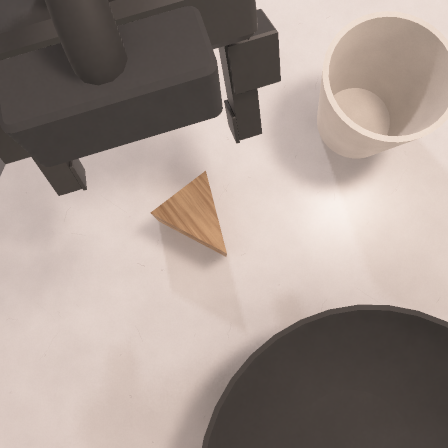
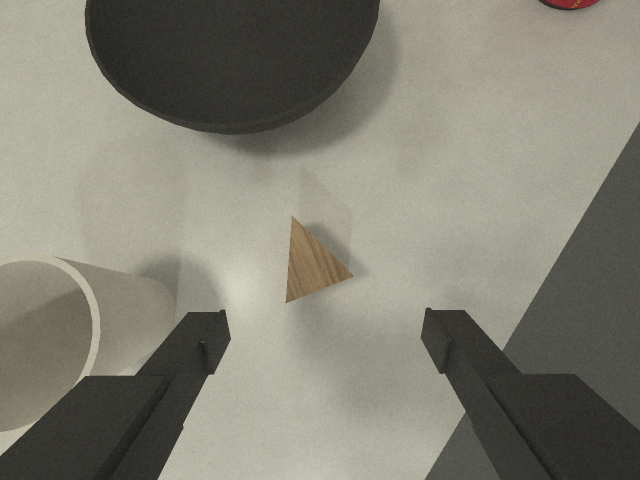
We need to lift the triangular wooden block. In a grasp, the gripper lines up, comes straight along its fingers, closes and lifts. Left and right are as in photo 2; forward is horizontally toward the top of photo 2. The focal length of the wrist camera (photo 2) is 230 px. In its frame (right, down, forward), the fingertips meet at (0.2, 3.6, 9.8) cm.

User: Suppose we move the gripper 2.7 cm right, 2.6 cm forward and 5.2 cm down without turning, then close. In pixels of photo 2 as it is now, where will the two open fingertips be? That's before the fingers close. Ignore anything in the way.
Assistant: (302, 267) and (427, 266)

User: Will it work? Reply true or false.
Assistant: false

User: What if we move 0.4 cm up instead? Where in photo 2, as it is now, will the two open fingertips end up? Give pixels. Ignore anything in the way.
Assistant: (224, 326) and (426, 324)
